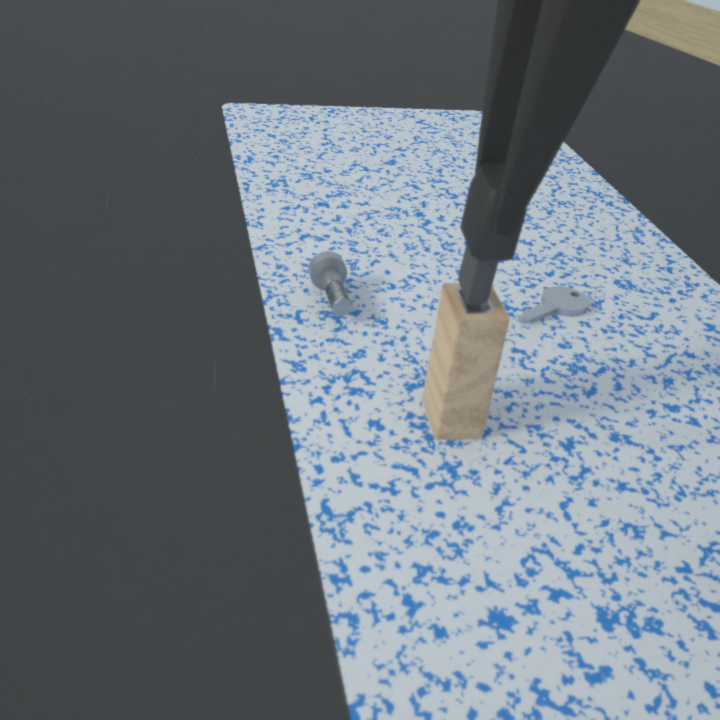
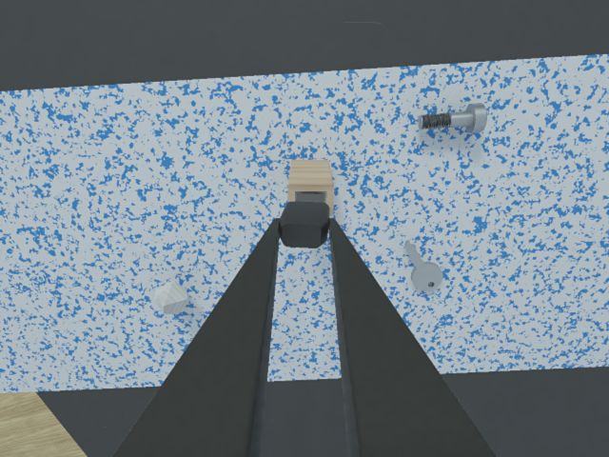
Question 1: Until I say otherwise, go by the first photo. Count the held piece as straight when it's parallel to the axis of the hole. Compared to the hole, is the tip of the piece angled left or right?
Left.
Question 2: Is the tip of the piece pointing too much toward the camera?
No
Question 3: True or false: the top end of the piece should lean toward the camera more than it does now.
False
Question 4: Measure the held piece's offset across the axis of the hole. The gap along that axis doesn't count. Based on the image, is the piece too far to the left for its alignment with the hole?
Yes
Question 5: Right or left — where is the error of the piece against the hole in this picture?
Left
